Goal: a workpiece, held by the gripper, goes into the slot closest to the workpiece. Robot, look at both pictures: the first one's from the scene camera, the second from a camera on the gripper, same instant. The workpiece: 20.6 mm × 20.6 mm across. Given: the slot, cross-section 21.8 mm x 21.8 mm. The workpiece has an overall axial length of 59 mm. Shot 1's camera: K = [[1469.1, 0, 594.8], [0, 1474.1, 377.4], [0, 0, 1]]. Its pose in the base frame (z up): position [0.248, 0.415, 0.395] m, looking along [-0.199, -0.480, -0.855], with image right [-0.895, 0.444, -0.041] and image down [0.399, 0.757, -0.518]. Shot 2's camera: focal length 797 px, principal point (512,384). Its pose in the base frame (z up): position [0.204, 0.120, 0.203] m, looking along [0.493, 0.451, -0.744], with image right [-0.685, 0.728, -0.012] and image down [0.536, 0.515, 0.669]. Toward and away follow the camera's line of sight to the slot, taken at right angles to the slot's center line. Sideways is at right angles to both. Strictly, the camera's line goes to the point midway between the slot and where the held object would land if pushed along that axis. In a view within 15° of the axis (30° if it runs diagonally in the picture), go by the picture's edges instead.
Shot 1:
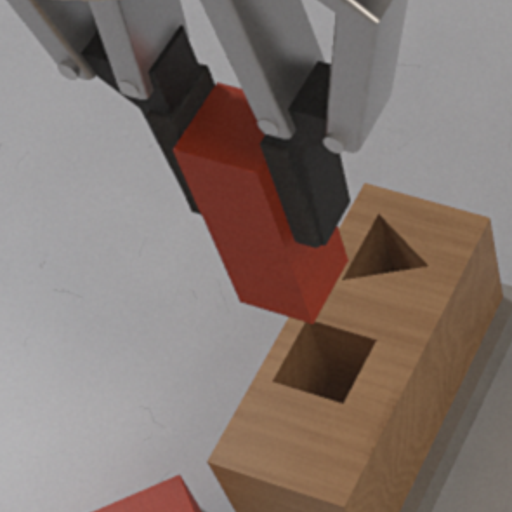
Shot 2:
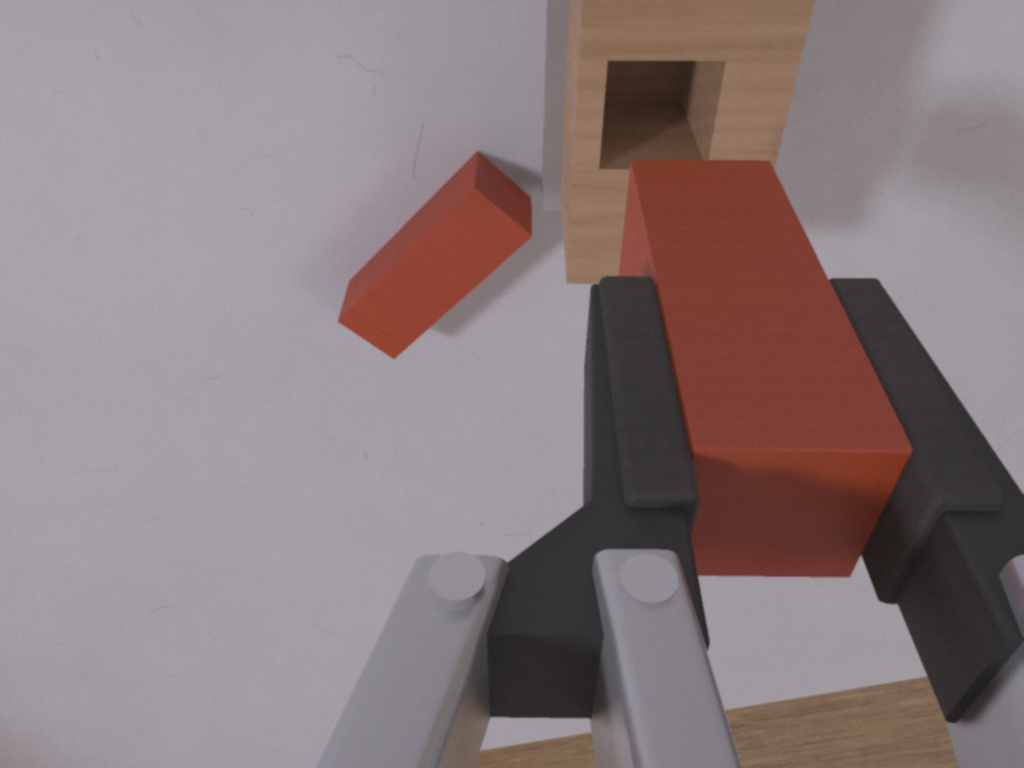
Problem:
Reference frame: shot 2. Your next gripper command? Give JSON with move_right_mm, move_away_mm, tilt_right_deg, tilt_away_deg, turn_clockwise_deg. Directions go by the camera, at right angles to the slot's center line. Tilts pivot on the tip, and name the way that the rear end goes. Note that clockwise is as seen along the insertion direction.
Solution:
{"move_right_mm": 0.1, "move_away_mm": -0.1, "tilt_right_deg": 0, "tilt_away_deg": 0, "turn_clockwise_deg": 0}
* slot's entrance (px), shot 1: (324,360)
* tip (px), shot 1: (294,281)
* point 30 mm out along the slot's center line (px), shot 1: (301,299)
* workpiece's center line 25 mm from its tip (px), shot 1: (272,221)
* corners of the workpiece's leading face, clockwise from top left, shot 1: (277,240), (348,261), (313,325), (240,302)
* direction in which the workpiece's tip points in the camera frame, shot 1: [0.04, 0.52, 0.85]
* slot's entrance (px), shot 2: (659,117)
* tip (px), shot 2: (689,220)
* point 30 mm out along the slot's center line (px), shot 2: (682,194)
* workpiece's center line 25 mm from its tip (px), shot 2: (718,315)
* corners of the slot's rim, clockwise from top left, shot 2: (607,60), (726,60), (706,170), (598,169)
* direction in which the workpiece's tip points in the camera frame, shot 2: [0.01, -0.67, 0.74]
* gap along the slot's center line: 38 mm
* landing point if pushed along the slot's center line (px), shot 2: (659,118)
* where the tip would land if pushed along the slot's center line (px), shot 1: (324,361)

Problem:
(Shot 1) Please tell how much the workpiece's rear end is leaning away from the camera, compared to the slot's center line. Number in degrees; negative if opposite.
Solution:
0
